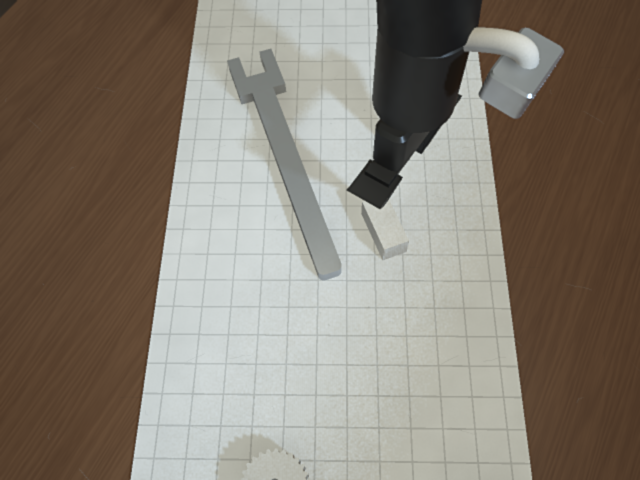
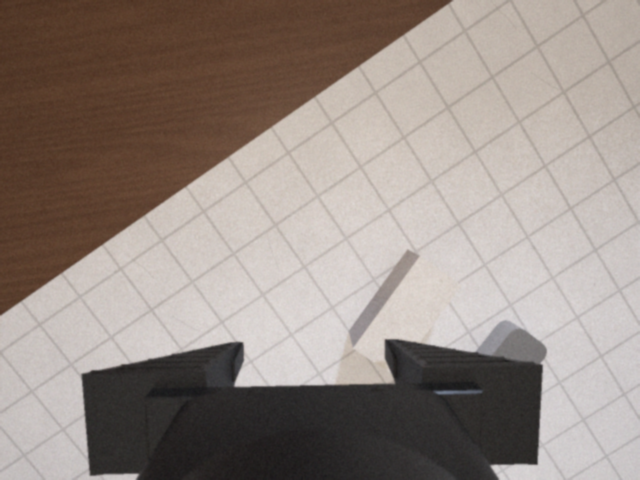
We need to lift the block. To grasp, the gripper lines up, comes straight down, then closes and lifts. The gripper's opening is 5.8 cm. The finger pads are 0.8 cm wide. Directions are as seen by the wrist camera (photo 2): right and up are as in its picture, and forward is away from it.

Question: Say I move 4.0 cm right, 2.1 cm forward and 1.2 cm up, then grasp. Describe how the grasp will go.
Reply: It's held firmly, and lifts cleanly.

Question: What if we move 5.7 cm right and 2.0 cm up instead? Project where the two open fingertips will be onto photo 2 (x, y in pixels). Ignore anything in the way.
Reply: (383, 303) and (523, 301)

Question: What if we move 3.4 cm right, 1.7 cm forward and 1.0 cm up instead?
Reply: (325, 319) and (451, 316)
